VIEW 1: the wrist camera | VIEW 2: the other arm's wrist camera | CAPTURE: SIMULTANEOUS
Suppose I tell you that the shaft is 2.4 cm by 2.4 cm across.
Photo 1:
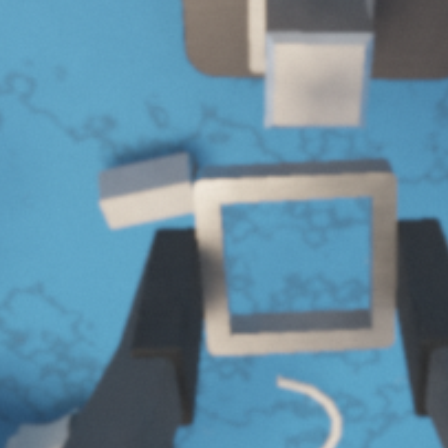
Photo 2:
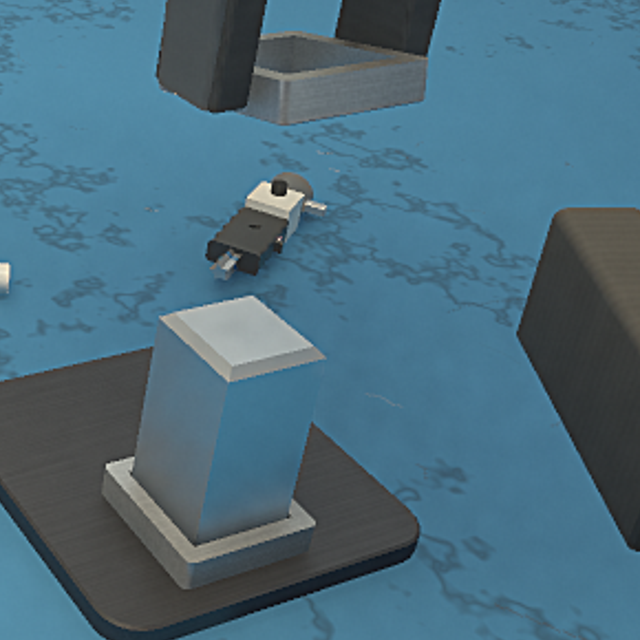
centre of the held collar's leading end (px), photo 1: (297, 249)
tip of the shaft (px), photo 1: (317, 86)
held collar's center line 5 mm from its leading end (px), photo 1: (298, 261)
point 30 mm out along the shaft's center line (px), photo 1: (324, 153)
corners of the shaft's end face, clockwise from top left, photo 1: (274, 44), (364, 45), (358, 125), (273, 124)
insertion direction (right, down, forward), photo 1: [-0.01, -0.59, 0.81]
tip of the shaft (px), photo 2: (243, 329)
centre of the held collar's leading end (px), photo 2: (288, 95)
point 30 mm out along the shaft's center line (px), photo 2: (270, 197)
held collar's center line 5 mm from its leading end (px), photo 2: (290, 67)
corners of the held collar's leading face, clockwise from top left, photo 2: (155, 89), (292, 68), (428, 101), (283, 127)
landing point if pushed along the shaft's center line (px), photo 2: (235, 348)
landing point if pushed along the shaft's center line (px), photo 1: (292, 107)
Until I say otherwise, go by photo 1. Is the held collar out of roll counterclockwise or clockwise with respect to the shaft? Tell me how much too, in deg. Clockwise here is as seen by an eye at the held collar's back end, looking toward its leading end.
counterclockwise, 3 degrees
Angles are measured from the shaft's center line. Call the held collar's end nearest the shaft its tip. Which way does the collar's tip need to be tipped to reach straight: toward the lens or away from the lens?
Toward the lens, by 12°.
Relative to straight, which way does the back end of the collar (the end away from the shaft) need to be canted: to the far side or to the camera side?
Far side
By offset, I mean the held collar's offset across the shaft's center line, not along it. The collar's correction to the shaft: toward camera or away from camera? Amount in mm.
Toward camera, 4.8 mm.
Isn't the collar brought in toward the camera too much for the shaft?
No
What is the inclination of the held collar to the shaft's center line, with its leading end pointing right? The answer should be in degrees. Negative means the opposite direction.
-1
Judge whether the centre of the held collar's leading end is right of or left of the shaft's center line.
left
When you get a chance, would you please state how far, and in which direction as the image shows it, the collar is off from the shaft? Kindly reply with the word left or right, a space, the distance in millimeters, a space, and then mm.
left 6.3 mm
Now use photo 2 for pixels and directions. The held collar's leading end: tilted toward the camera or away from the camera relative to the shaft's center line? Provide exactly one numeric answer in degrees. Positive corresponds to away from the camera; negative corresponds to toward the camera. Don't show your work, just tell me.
-9
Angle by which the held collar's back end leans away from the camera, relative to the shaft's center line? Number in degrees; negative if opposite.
9
